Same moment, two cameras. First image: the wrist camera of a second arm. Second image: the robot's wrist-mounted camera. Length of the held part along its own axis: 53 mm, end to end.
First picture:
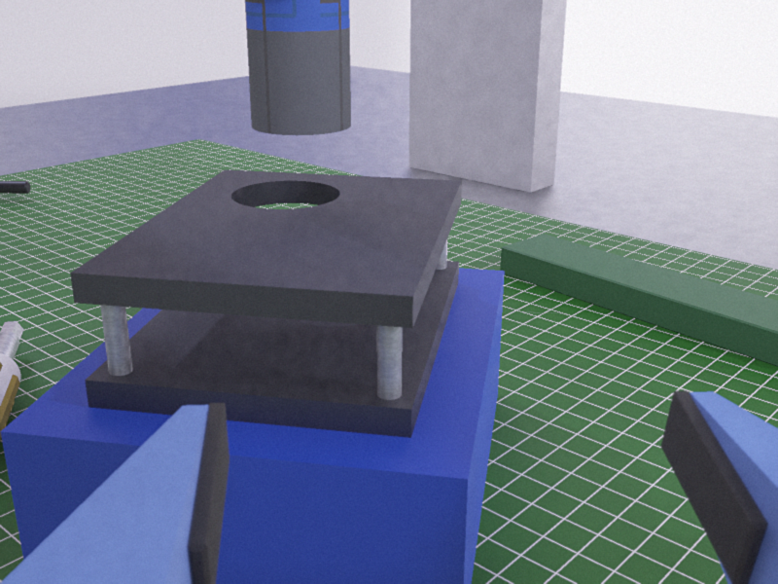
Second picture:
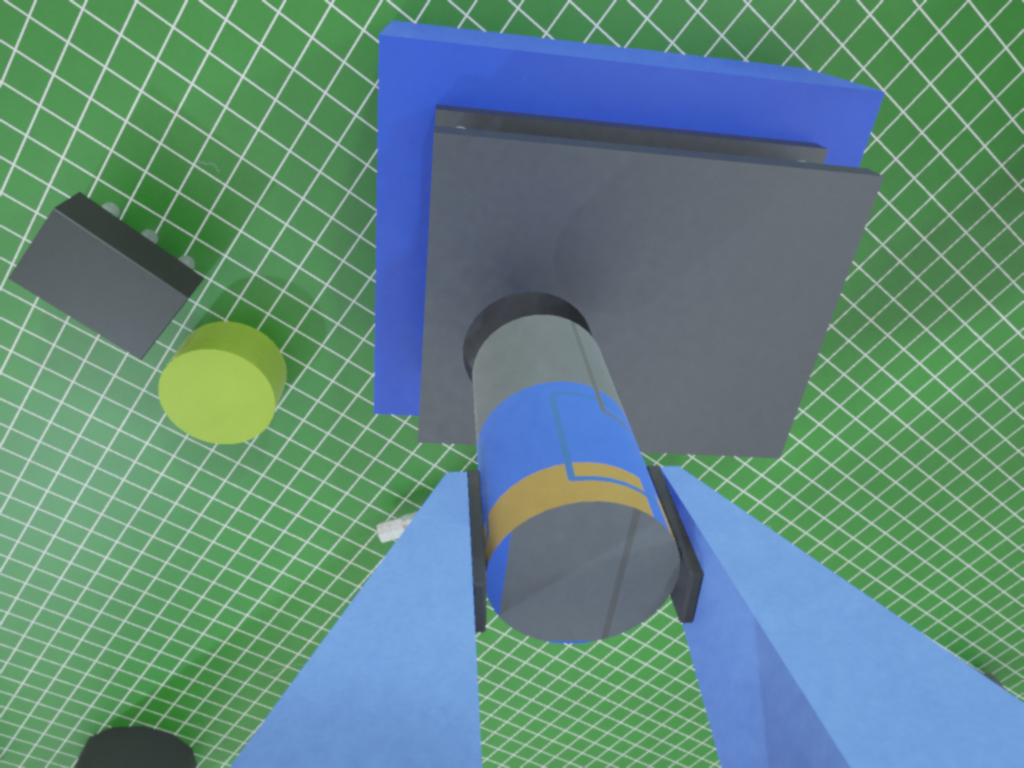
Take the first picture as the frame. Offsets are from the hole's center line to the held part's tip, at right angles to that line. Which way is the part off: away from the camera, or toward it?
toward
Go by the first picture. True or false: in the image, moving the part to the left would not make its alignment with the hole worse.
True
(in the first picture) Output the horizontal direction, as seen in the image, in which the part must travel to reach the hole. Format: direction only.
left
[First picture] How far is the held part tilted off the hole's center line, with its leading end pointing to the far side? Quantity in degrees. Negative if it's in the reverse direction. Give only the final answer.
0
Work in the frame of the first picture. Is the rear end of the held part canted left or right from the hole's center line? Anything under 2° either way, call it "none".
none
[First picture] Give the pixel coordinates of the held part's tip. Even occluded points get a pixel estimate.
[301, 125]
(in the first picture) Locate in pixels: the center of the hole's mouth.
[285, 194]
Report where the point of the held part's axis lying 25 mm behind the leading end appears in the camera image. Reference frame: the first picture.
[298, 24]
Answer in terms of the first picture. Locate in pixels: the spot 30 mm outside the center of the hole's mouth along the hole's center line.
[281, 79]
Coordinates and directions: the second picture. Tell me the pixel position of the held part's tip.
[538, 374]
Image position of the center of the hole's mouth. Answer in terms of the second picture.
[528, 352]
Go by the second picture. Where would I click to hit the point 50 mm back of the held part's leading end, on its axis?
[579, 559]
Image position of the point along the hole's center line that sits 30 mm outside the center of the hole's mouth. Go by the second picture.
[544, 429]
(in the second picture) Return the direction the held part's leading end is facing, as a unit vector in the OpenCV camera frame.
[-0.08, -0.51, 0.86]
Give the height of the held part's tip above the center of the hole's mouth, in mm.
18.3 mm
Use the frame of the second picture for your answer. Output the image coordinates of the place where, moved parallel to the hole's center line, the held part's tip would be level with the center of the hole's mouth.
[529, 332]
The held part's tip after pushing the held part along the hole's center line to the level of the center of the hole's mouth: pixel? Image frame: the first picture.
[303, 194]
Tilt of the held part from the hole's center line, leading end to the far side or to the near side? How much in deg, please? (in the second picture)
0°
